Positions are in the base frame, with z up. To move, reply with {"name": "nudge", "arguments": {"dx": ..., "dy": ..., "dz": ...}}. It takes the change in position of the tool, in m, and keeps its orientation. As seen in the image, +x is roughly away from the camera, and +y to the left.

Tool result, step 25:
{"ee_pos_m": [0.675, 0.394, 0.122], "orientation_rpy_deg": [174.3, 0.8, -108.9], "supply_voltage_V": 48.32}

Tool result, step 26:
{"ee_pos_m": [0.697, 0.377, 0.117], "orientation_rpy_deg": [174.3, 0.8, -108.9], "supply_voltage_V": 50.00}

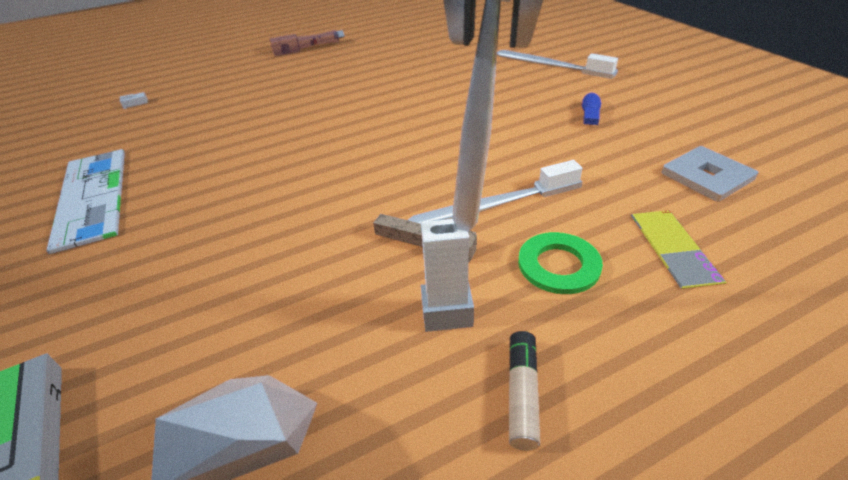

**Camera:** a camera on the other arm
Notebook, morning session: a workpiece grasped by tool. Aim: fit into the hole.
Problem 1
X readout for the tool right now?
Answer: 0.697 m
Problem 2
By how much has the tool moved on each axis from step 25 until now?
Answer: [0.022, -0.017, -0.005]
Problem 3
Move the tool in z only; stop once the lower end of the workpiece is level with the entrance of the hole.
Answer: {"name": "nudge", "arguments": {"dx": 0.000, "dy": 0.000, "dz": -0.001}}
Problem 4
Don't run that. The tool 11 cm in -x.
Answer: {"name": "nudge", "arguments": {"dx": -0.110, "dy": 0.000, "dz": 0.000}}
